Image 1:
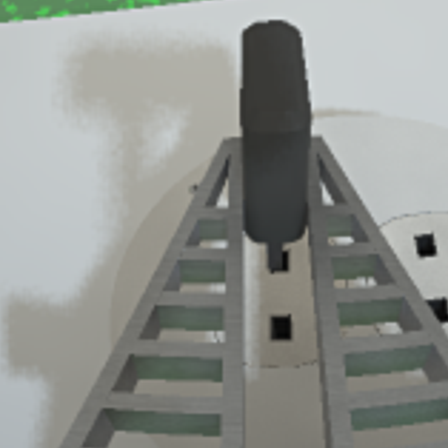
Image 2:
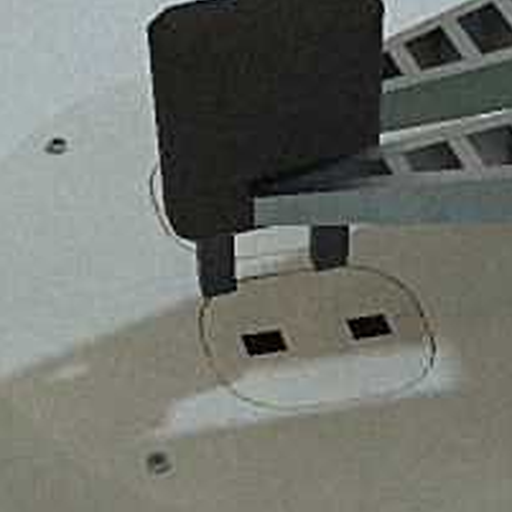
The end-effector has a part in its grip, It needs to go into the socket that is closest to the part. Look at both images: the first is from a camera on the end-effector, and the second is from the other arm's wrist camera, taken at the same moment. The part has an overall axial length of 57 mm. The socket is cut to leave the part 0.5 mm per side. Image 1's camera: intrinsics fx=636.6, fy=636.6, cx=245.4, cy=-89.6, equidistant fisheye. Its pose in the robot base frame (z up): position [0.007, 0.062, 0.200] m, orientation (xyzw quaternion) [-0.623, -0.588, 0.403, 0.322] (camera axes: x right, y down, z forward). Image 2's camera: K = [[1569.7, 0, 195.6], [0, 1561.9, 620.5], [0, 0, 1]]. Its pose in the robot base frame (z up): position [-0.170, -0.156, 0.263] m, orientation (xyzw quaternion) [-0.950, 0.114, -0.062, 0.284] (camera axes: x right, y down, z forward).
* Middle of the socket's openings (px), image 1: (280, 293)
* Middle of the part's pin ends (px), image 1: (272, 228)
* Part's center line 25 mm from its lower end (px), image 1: (273, 165)
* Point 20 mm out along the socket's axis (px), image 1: (273, 259)
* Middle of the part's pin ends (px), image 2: (273, 277)
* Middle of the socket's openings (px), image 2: (317, 334)
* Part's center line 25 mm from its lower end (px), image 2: (270, 166)
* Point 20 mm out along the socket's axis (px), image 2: (329, 260)
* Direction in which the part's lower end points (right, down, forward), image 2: [0.06, 0.61, 0.79]
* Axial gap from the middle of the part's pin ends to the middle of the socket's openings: 18 mm
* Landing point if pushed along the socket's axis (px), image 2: (265, 343)
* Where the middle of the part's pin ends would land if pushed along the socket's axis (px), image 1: (278, 261)
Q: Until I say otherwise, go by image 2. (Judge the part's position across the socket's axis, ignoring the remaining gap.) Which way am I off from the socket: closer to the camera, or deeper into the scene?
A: Closer to the camera.
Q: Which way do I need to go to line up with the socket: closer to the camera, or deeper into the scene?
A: Deeper into the scene.
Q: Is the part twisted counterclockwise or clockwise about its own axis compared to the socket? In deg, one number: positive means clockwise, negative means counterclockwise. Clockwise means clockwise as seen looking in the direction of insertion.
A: -1
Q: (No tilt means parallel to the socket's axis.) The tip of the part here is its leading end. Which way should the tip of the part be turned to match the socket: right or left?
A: Left
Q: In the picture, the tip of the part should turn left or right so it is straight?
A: left
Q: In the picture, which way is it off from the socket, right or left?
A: left
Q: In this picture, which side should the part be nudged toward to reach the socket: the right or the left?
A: It should be nudged toward the right.
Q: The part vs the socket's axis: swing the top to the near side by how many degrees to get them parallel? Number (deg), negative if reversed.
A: +3
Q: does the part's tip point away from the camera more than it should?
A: no
